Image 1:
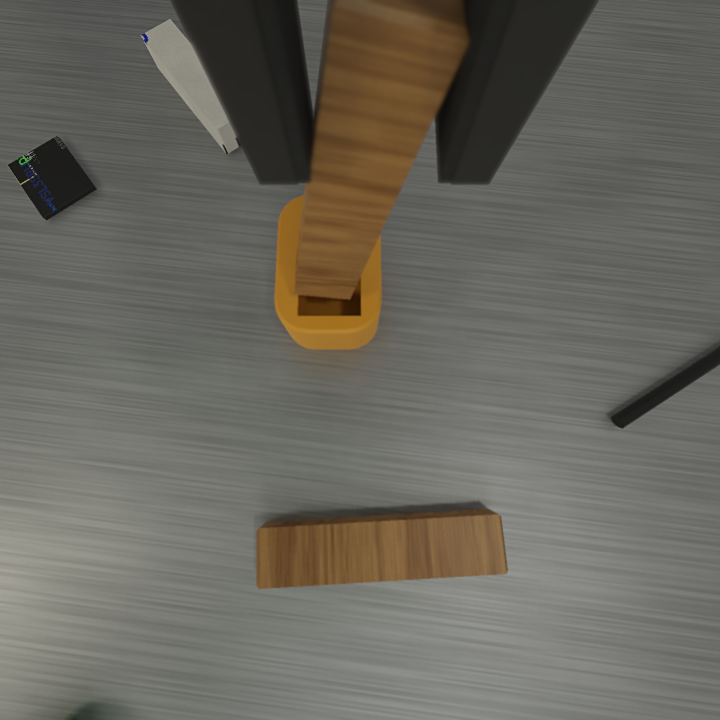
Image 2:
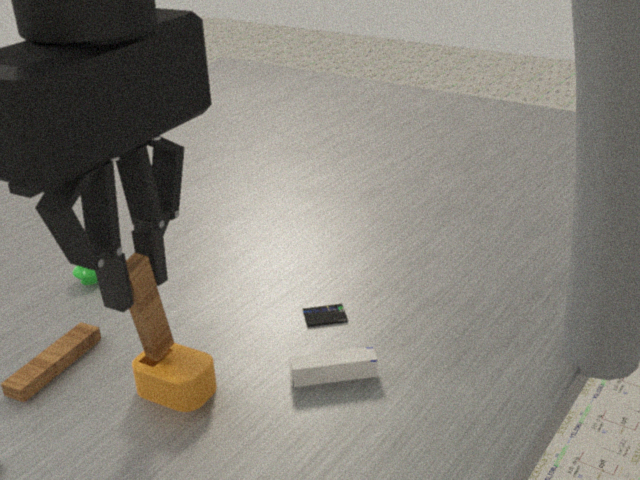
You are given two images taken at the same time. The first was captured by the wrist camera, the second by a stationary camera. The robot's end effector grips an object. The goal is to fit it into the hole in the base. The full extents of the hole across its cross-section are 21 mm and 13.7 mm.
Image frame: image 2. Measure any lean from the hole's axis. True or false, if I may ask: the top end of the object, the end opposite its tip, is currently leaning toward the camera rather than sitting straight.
True
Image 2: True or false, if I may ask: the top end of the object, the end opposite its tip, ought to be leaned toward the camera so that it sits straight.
False
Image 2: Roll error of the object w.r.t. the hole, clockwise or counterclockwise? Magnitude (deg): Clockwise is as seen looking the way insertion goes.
0°
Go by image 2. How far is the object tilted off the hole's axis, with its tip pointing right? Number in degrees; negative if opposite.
6
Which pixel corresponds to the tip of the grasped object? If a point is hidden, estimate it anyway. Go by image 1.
(322, 283)
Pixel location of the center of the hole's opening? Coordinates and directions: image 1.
(329, 296)
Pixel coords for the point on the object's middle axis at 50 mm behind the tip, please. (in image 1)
(354, 167)
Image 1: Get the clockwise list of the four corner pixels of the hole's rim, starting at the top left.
(298, 277), (361, 277), (361, 315), (297, 316)
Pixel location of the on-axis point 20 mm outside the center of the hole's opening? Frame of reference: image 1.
(324, 269)
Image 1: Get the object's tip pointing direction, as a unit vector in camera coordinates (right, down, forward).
[-0.22, 0.28, 0.94]
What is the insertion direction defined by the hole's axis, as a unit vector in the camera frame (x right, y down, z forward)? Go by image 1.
[0.00, 0.21, 0.98]
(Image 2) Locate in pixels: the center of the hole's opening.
(155, 355)
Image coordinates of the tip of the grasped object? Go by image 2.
(160, 350)
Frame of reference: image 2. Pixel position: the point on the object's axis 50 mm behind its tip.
(143, 298)
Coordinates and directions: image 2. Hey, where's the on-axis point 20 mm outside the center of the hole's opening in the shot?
(151, 331)
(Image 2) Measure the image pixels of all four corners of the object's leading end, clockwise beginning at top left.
(162, 340), (173, 344), (158, 361), (148, 357)
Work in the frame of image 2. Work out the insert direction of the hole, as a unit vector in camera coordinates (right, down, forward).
[0.03, 0.88, 0.47]
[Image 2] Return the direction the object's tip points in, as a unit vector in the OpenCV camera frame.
[0.07, 0.75, 0.66]
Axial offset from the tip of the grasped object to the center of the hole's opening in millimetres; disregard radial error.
4 mm
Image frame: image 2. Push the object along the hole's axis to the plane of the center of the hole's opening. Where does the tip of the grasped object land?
(161, 355)
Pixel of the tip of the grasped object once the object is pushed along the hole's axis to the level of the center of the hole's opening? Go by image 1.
(323, 287)
